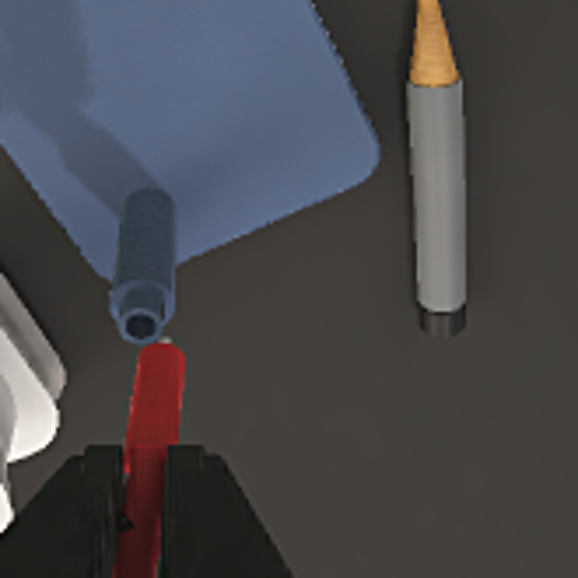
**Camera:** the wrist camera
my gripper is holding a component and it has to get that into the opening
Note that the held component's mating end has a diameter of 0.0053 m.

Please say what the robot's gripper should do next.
Tilt the component's tail end 3.4° right, pivoting on its tip. Move the component 4.6 mm left and 3.2 mm toward the camera. Then guide it straight in.
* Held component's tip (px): [164, 342]
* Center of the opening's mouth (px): [140, 326]
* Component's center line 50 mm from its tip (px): [136, 558]
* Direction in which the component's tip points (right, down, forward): [0.05, -0.68, 0.73]
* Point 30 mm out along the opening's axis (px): [132, 443]
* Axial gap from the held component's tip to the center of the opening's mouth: 0.2 mm
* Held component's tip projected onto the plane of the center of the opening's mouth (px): [164, 341]
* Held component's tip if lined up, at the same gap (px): [140, 327]
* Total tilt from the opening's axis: 3.4°
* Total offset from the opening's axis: 5.6 mm
